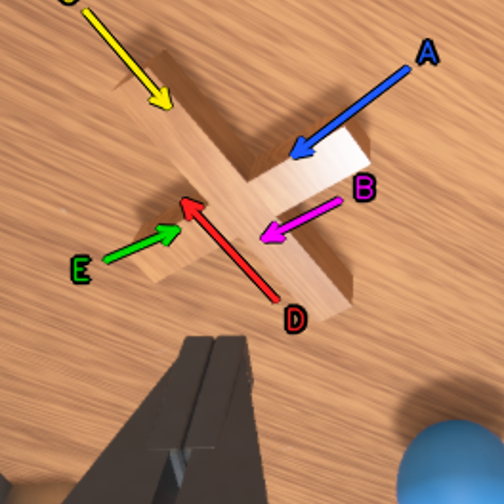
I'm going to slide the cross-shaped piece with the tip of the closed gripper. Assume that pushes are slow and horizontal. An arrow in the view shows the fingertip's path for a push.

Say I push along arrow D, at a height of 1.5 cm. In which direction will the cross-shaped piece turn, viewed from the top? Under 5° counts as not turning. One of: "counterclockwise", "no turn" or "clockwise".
clockwise
